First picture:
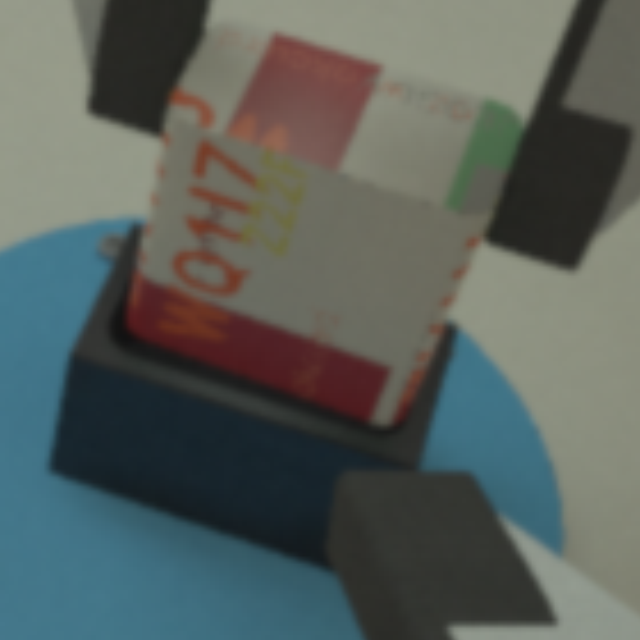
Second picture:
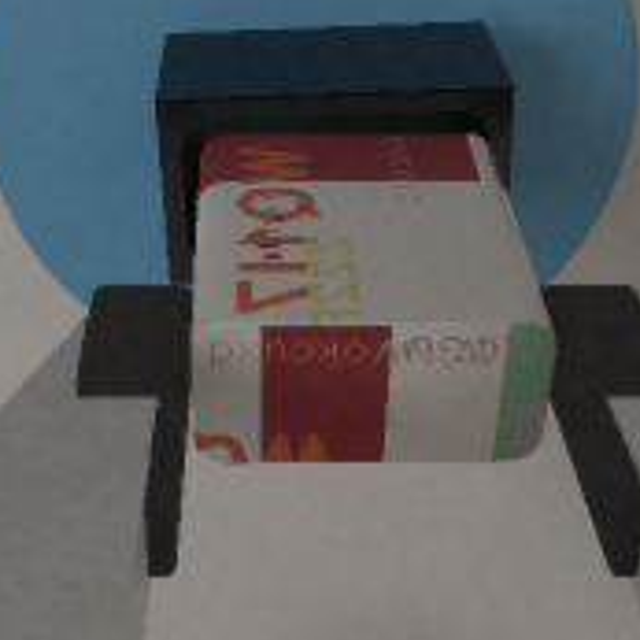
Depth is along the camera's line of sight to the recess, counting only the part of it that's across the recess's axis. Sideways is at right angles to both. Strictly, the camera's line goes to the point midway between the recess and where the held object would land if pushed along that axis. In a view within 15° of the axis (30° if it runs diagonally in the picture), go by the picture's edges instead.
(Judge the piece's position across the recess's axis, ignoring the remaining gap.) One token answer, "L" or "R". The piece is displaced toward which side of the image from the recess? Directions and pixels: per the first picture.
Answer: R

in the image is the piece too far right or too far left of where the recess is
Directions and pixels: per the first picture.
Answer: too far right

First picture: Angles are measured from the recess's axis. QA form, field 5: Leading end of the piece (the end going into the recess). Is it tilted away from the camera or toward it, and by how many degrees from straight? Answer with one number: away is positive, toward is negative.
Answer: 4°

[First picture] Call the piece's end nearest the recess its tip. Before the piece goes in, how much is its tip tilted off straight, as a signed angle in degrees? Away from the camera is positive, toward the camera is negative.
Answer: +4°

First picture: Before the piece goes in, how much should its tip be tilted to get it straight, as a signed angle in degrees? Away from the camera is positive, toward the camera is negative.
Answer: -4°

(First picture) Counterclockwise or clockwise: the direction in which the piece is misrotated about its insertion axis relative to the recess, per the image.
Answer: clockwise

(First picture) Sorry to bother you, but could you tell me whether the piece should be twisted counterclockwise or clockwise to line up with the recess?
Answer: Counterclockwise

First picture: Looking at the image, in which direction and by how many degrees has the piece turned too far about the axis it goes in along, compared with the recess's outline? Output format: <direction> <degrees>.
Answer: clockwise 2
